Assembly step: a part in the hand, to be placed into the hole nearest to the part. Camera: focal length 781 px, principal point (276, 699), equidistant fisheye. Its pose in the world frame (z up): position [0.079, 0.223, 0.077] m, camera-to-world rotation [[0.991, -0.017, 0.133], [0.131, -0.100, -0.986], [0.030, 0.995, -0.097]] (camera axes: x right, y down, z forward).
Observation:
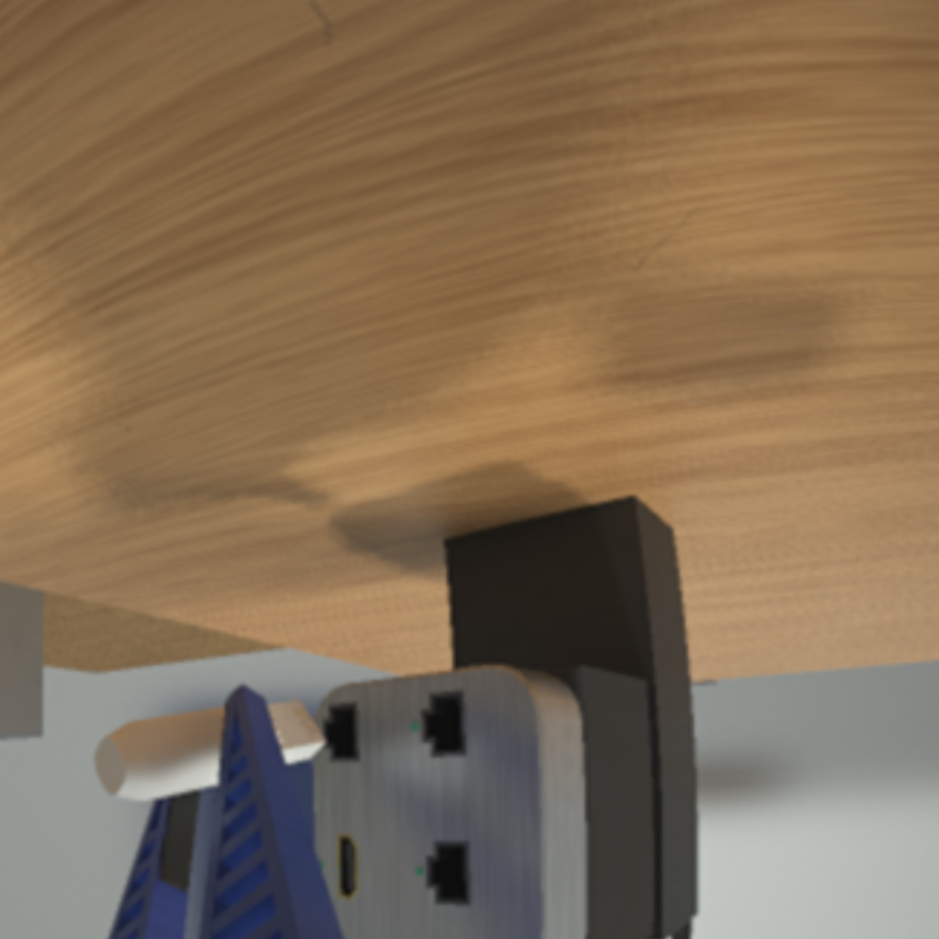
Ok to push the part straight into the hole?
No. Tilt the part's tail end 9° toward the top of the picture and 2° to the near side, pivoting on its tip. Turn it 33° clockwise, as seen from its tail end. Move the part 0.6 mm toward the bottom of the picture. Then push it straight in.
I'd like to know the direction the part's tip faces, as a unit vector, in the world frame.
[0.81, -0.57, -0.15]
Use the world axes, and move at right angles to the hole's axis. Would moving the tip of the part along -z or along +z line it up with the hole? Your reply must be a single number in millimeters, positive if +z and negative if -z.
0.6
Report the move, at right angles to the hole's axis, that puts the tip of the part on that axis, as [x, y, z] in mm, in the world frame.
[0.2, 0.2, 0.6]
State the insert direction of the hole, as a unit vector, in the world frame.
[0.79, -0.62, 0.00]
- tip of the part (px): (305, 728)
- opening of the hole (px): (343, 732)
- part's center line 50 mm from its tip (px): (117, 764)
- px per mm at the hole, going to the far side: 3.2
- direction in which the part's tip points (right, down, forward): [0.72, -0.11, 0.68]
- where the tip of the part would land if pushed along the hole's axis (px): (342, 729)
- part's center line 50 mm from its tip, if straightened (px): (121, 722)
